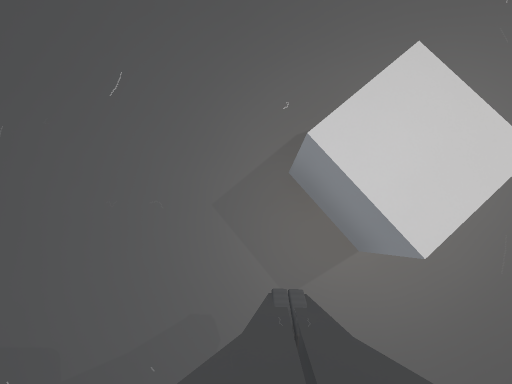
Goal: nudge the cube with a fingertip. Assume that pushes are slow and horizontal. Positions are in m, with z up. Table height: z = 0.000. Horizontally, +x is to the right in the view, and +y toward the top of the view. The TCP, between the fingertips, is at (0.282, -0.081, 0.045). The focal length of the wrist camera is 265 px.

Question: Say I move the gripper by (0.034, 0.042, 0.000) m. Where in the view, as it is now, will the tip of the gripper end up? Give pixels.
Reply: (381, 180)

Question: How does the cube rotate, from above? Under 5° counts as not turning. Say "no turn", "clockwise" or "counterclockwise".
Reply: no turn

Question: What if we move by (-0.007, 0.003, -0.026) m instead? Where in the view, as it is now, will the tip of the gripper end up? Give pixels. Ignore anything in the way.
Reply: (263, 285)

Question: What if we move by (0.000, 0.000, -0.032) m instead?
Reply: (279, 289)

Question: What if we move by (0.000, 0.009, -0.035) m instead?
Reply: (277, 268)

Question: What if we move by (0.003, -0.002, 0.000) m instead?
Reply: (296, 314)

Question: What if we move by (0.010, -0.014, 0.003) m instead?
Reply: (322, 362)

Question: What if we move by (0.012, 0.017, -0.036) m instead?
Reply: (304, 251)

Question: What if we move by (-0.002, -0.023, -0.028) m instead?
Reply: (275, 351)
